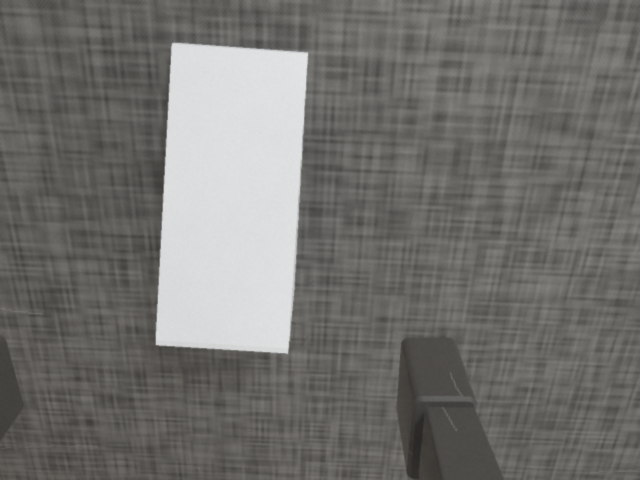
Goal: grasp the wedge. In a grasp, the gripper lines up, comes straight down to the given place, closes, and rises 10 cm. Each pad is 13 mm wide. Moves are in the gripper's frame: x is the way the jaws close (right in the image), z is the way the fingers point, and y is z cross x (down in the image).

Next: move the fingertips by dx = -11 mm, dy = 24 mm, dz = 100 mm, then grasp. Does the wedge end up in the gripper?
Yes.

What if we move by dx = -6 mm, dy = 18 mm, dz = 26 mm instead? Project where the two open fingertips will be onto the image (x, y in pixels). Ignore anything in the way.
(64, 365) and (352, 367)
